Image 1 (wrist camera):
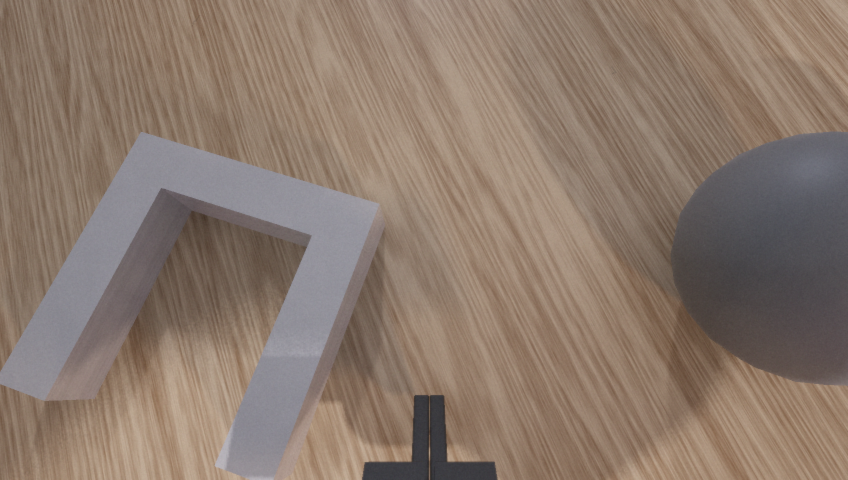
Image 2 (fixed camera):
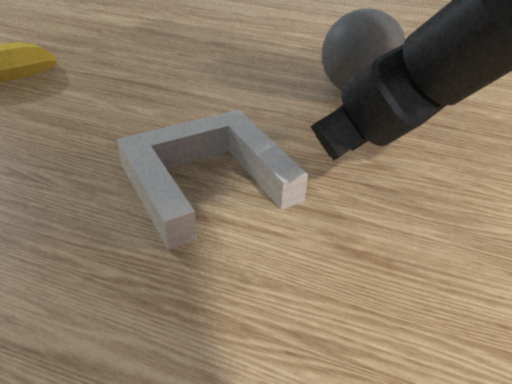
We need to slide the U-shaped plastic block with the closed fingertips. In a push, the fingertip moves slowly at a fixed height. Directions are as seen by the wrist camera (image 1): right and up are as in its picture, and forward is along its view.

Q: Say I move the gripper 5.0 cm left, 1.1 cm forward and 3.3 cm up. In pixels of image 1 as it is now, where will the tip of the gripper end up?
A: [281, 306]

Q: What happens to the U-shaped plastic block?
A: It slides along with almost no turn.
